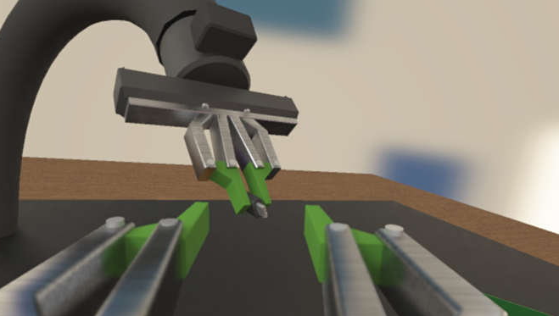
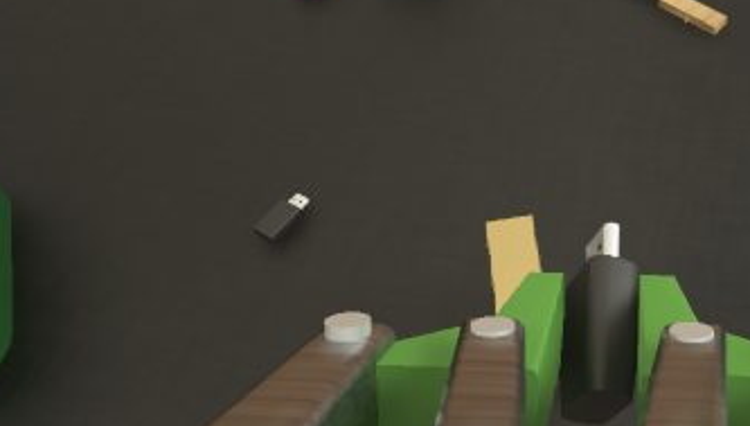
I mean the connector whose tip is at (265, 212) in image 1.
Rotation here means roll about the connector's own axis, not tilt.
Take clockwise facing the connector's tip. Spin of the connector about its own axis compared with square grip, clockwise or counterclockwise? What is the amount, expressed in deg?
24° counterclockwise

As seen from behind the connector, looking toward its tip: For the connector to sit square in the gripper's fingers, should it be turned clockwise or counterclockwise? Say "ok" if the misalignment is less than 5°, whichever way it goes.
counterclockwise

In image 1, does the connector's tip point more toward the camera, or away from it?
toward

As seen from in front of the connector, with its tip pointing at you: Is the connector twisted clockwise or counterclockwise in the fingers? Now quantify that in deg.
24° counterclockwise
